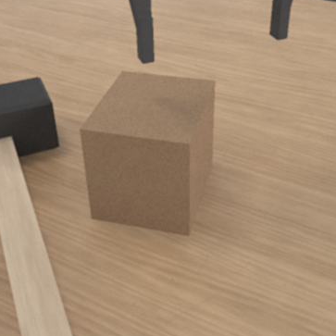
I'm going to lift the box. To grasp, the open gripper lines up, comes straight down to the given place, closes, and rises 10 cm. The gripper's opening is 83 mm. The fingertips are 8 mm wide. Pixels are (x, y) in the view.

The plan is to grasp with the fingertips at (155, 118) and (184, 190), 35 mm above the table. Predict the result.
A finger hits the box on the way in.
